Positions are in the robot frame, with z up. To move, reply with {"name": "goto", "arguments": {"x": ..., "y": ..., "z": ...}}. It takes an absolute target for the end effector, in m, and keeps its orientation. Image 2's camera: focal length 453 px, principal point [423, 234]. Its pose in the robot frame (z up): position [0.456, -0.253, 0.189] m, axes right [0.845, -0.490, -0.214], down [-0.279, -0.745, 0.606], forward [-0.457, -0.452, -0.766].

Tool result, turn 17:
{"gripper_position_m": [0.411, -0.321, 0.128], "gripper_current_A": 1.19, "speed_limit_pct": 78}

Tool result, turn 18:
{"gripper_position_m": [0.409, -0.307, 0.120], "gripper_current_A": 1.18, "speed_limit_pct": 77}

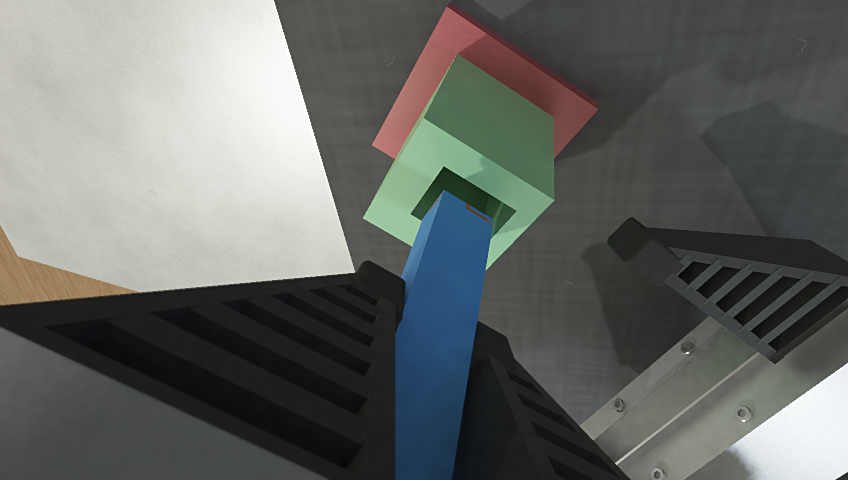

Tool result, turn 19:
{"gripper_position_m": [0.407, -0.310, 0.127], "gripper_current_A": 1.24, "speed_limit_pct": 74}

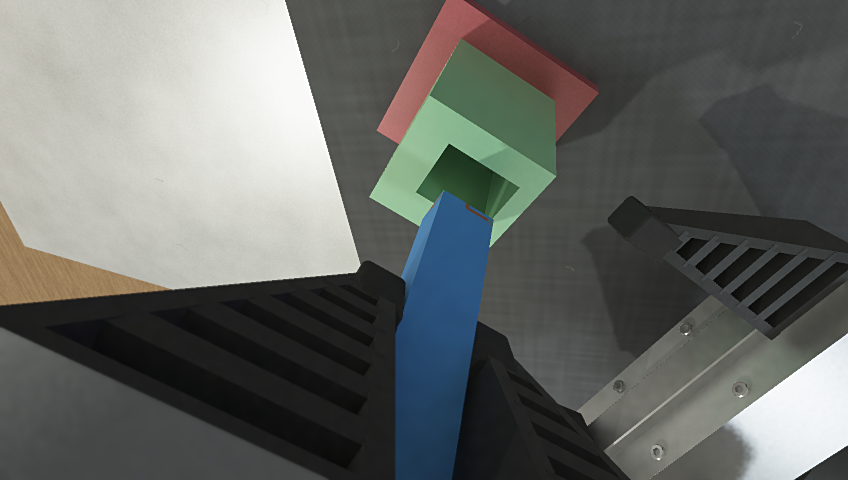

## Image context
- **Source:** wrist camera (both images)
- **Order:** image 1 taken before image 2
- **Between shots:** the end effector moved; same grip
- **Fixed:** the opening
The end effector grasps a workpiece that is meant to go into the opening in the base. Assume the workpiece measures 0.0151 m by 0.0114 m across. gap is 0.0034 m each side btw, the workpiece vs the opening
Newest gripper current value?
1.24 A
